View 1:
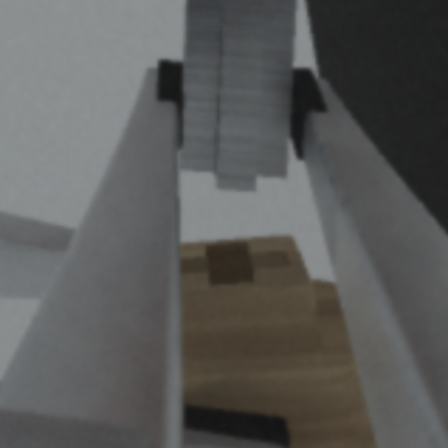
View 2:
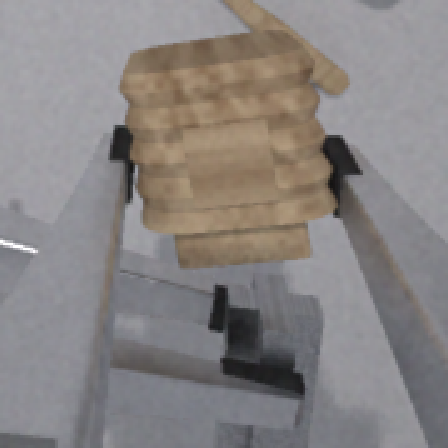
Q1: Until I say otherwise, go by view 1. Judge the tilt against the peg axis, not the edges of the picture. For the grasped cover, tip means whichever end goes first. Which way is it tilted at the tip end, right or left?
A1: left
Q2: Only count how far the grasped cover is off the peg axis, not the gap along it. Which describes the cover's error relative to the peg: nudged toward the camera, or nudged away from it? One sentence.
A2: It's nudged toward the camera.
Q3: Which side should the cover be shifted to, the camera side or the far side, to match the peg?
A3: The far side, 9 mm.
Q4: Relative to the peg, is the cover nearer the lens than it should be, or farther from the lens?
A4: Nearer
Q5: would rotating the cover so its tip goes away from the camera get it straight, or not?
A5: no
